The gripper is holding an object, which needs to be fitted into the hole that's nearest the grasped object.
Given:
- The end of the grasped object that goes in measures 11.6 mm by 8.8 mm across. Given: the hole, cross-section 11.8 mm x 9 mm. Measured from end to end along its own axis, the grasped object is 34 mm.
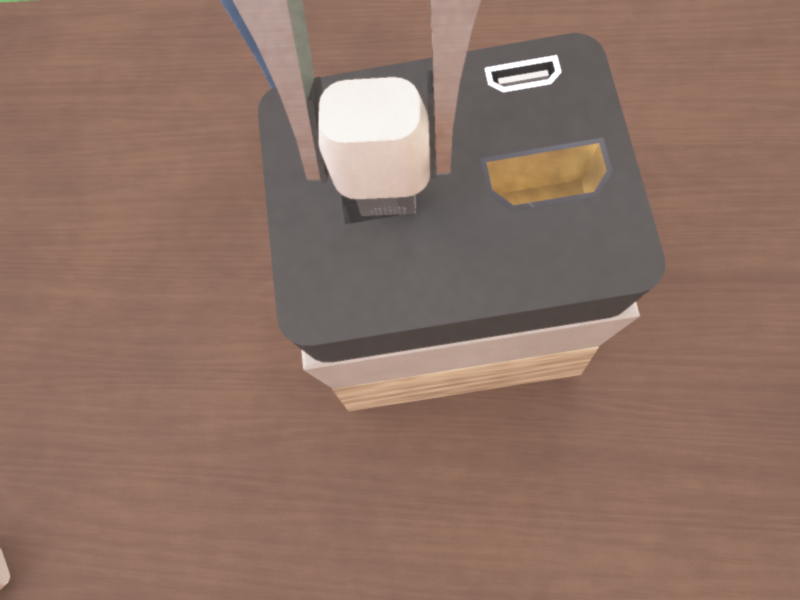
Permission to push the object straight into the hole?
Not yet. Roll the object 8° counterclockwise, as seen from its back end. Move the object 0.41 cm left. Then slide it straight in.
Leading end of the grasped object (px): [388, 201]
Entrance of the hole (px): [369, 205]
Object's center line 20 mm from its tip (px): [378, 154]
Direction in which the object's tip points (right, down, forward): [0.07, 0.26, 0.96]
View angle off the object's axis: 25°
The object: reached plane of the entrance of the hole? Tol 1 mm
Yes
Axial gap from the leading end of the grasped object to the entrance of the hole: 0.02 cm
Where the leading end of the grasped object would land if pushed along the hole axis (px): [388, 201]
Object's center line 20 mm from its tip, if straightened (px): [378, 154]
